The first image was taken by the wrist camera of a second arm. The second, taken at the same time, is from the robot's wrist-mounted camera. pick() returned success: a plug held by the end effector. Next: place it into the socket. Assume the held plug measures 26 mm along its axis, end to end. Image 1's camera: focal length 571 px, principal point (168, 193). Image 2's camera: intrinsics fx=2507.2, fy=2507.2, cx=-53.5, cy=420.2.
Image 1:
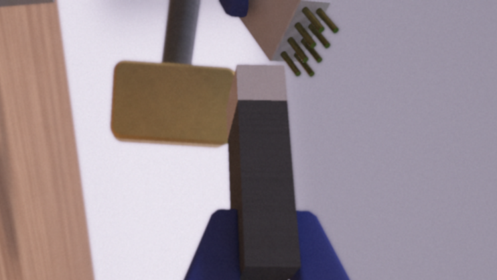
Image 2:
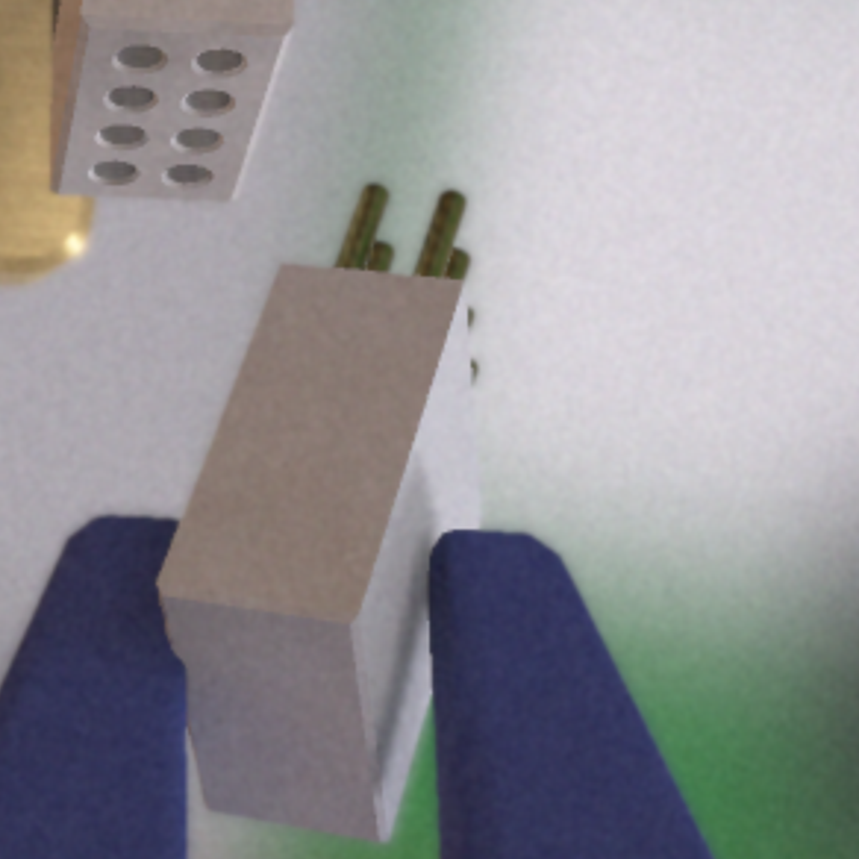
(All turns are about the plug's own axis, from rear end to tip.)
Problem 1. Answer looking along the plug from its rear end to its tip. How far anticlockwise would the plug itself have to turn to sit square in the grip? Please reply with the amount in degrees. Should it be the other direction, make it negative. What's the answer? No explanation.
-15

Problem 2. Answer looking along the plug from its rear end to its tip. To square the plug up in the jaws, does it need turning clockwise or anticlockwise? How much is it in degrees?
Clockwise, 15°

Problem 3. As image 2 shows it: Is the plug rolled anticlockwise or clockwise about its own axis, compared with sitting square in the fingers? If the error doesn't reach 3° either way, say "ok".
Anticlockwise

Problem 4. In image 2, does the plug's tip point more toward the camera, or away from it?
Away
